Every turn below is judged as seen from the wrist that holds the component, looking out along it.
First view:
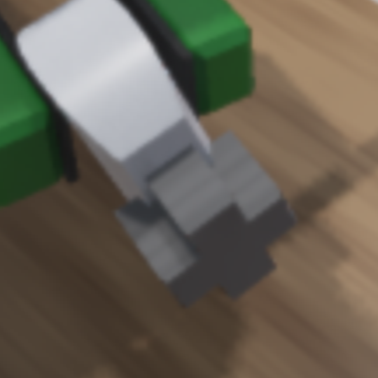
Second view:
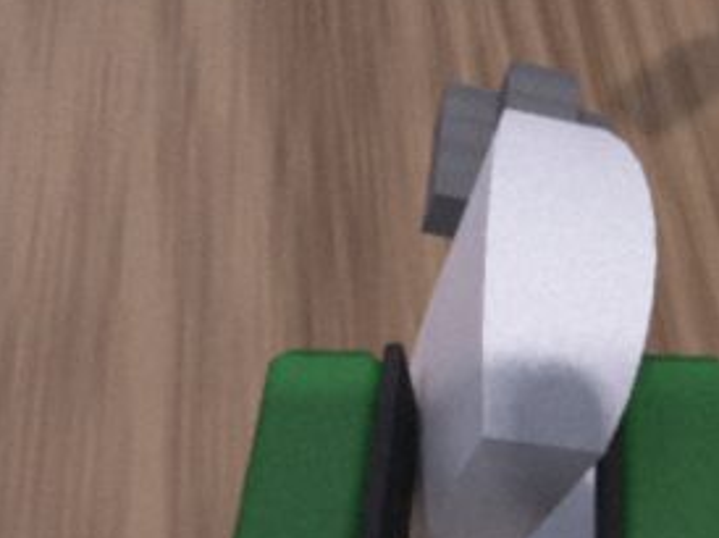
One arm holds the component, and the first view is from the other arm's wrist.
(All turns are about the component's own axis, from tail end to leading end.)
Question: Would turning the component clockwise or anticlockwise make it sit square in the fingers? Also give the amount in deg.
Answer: Anticlockwise, 17°
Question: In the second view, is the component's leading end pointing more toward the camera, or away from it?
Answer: Away
